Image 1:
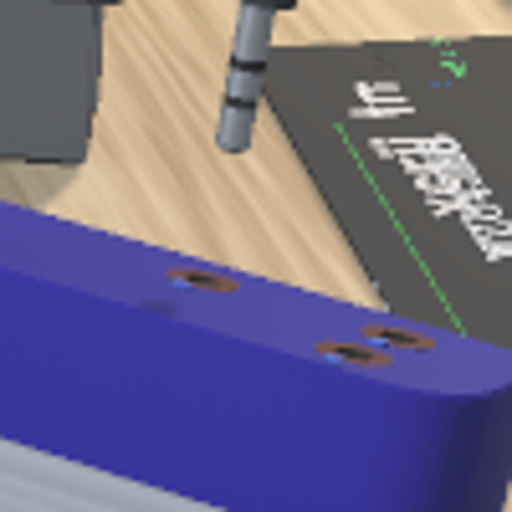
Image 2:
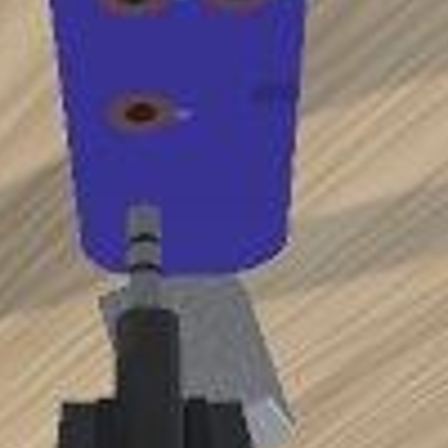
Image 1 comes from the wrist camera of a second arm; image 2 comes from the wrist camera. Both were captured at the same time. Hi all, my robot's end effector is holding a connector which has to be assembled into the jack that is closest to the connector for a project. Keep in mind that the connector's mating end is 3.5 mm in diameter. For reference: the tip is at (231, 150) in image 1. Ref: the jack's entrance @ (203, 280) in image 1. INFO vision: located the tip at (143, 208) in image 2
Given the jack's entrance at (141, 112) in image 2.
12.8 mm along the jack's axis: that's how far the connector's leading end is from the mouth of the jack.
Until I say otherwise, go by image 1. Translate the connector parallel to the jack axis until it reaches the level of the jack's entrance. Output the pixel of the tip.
(207, 281)
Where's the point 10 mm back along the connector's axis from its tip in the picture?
(251, 44)
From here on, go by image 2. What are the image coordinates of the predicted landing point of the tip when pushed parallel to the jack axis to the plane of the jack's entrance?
(141, 110)
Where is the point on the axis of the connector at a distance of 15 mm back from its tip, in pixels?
(146, 330)
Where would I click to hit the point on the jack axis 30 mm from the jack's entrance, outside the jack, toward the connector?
(146, 351)
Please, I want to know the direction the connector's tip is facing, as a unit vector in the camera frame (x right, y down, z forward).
[0.00, -0.92, 0.40]
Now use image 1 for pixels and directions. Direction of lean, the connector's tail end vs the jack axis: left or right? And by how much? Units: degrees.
0°
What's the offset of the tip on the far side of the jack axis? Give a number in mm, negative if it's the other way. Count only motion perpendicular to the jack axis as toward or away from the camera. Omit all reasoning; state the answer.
-0.2
